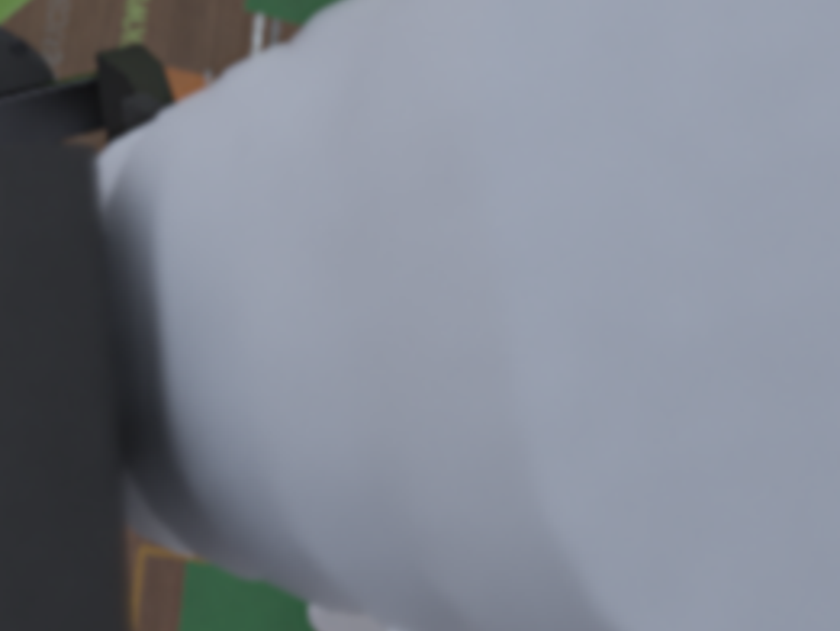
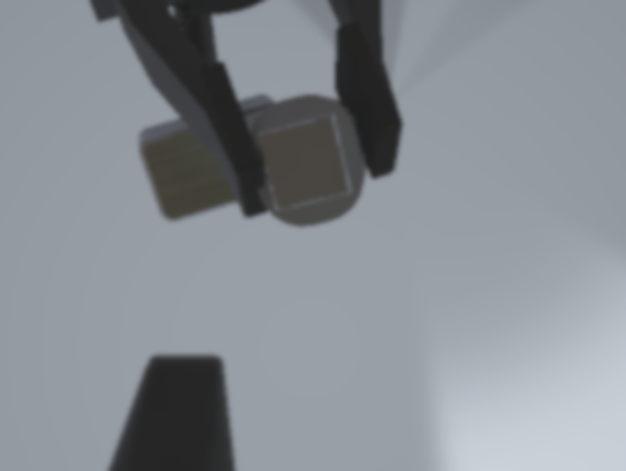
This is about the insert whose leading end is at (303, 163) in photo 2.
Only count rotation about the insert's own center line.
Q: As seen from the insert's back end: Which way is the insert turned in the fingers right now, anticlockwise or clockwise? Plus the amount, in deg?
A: 2° anticlockwise

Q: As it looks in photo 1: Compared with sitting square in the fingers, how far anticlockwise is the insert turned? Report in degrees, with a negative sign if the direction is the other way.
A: 2

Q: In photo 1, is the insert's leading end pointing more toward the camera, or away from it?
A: away

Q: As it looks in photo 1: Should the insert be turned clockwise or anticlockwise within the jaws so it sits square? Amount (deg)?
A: 2° clockwise
